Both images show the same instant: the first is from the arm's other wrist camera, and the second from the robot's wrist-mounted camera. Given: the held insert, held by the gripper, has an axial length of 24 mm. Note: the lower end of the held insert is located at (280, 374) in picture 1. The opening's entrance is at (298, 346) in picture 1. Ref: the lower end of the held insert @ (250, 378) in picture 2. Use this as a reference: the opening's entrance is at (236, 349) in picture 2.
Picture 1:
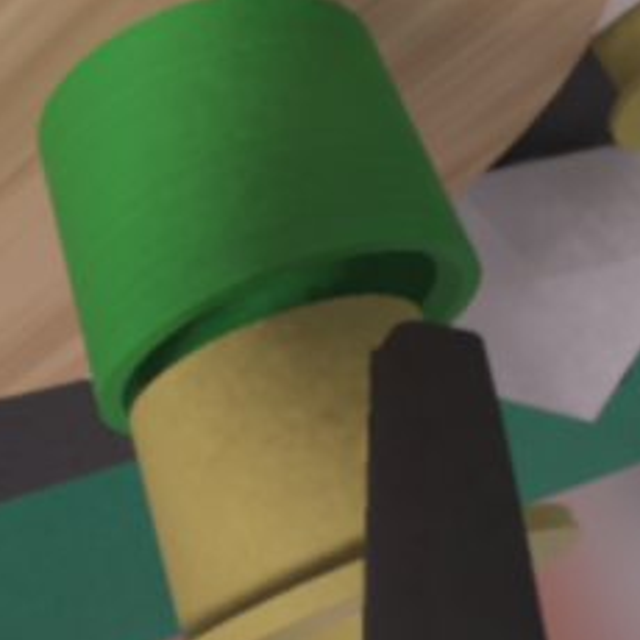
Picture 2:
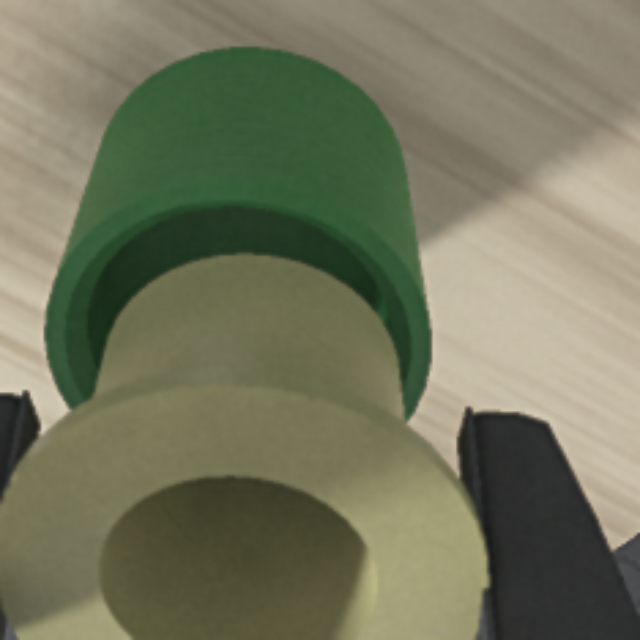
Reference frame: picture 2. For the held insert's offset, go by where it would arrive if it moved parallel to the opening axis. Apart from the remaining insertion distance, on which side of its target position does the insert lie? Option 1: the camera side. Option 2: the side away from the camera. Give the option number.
2
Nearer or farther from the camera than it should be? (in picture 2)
farther
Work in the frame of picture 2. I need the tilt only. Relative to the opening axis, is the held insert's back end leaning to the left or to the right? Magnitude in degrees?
0°
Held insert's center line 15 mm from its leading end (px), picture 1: (331, 524)
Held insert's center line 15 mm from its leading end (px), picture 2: (242, 494)
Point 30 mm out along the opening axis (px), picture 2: (214, 605)
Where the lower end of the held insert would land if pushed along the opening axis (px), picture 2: (251, 366)
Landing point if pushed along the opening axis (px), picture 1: (274, 357)
